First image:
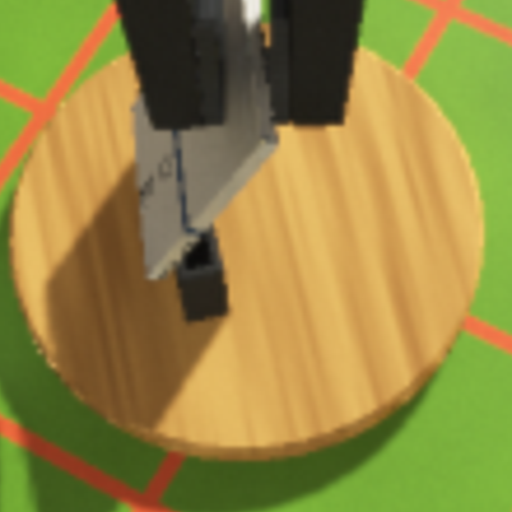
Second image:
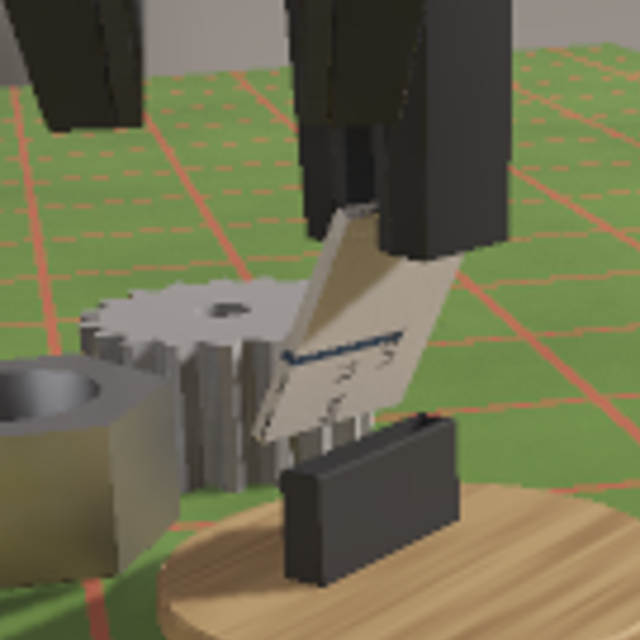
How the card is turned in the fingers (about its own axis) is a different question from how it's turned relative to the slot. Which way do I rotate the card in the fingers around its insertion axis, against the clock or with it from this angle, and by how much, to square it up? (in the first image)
With the clock, 7°

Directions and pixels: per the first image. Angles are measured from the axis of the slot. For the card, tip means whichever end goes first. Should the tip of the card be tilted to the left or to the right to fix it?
The tip should be tilted to the right.

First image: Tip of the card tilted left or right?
Left

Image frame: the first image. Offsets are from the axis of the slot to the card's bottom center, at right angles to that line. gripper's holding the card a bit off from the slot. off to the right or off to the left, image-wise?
to the left

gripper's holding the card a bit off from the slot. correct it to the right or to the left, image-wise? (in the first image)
to the right

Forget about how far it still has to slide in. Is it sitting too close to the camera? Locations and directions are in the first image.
Yes

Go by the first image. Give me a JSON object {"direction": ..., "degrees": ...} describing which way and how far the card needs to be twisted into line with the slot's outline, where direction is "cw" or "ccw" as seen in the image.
{"direction": "ccw", "degrees": 6}

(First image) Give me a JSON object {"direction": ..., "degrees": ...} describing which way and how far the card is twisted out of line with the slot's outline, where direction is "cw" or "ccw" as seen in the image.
{"direction": "cw", "degrees": 6}
